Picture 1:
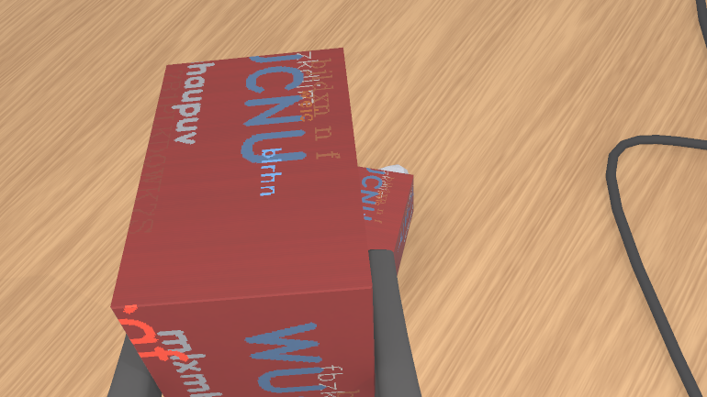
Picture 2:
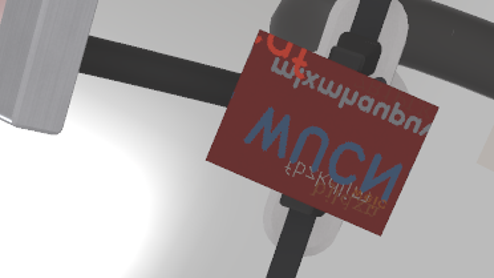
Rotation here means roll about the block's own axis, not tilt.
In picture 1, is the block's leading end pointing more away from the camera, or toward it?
away
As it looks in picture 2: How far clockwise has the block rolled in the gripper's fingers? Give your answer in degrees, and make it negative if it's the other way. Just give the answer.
5
